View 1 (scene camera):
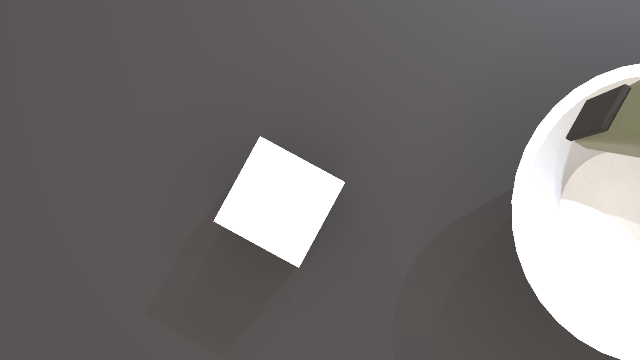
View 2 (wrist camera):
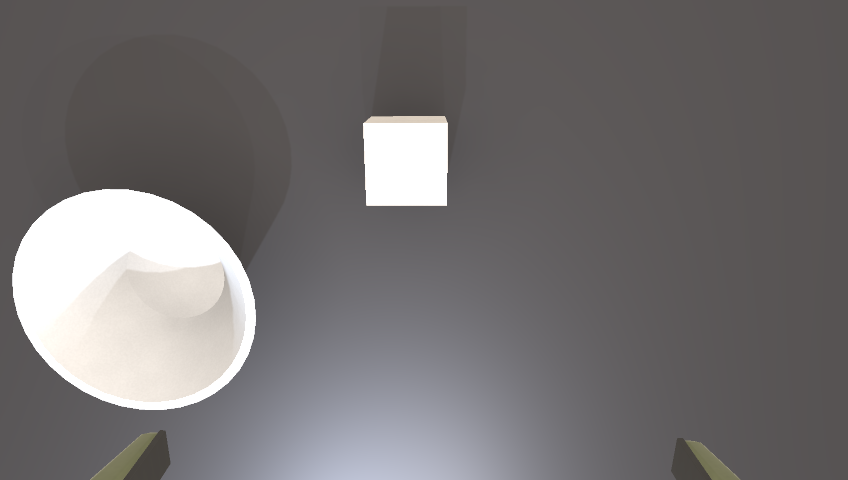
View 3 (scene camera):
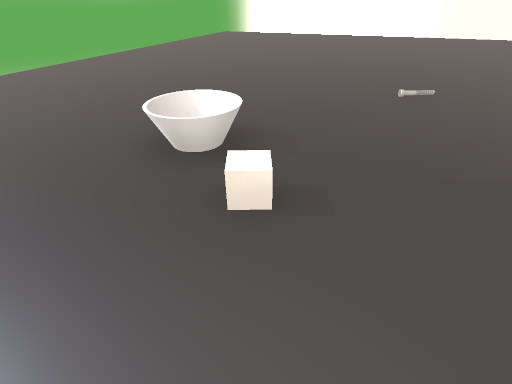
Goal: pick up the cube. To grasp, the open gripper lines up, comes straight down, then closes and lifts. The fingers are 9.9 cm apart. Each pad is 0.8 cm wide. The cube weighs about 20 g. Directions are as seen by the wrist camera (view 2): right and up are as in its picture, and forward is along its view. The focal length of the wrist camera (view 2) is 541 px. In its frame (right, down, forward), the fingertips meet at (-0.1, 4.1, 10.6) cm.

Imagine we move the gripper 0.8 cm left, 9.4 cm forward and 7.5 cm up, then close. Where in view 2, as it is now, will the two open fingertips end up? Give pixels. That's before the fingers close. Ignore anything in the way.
(267, 147) and (534, 151)

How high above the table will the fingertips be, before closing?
1.0 cm

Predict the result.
It's held firmly, and lifts cleanly.

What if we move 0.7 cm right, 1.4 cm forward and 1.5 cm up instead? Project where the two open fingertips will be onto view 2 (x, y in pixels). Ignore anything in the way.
(231, 355) and (677, 362)

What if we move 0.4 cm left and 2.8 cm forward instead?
(205, 403) and (604, 409)

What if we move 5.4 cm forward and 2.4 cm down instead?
(254, 460) and (590, 465)

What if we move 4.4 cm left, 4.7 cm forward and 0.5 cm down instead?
(92, 400) and (441, 405)
